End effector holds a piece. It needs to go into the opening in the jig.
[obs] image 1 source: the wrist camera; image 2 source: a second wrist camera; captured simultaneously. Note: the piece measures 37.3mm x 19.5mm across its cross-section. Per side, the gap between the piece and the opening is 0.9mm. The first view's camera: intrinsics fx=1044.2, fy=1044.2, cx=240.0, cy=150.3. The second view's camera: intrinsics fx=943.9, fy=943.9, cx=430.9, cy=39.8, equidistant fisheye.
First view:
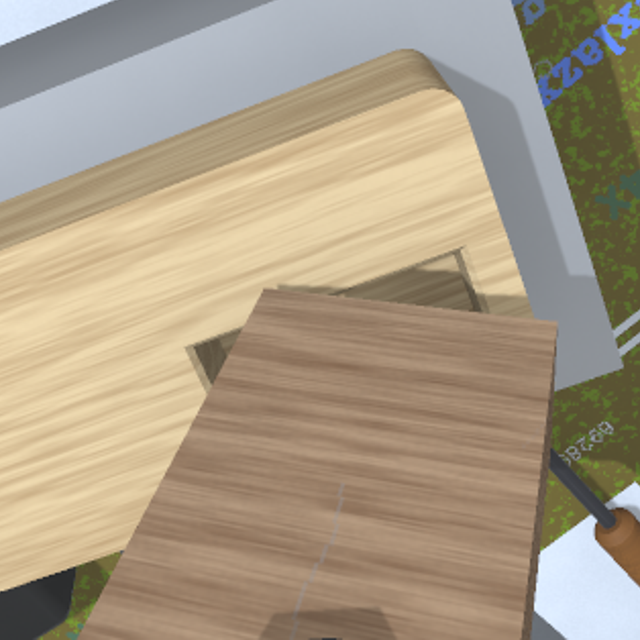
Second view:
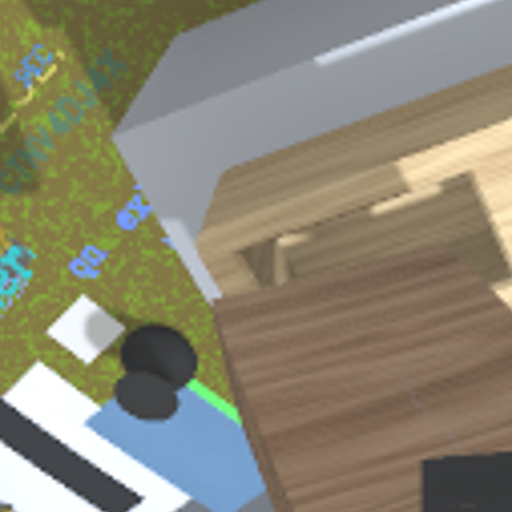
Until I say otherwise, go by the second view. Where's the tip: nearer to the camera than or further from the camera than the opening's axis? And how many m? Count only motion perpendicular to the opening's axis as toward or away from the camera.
0.0059 m further
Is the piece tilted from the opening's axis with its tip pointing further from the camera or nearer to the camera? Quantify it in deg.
11 degrees further
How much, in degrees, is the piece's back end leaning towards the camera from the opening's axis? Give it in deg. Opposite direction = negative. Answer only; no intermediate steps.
+11
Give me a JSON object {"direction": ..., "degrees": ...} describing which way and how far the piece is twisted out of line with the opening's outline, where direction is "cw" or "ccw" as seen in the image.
{"direction": "cw", "degrees": 17}
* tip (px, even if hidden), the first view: [407, 359]
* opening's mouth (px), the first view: [351, 365]
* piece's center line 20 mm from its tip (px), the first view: [375, 466]
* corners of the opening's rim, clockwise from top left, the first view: [193, 350], [461, 253], [506, 379], [249, 468]
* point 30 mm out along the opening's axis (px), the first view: [384, 507]
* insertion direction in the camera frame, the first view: [-0.03, -0.35, 0.94]
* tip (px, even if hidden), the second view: [336, 322]
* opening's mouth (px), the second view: [376, 268]
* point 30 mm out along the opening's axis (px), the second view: [371, 392]
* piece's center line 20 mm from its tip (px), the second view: [377, 386]
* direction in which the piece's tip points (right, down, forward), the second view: [-0.37, -0.18, 0.91]
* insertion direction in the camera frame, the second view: [-0.03, -0.35, 0.94]
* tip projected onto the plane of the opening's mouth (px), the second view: [339, 295]
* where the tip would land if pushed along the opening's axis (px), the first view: [398, 331]
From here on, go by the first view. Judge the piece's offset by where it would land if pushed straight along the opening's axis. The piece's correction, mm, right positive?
-7.5 mm
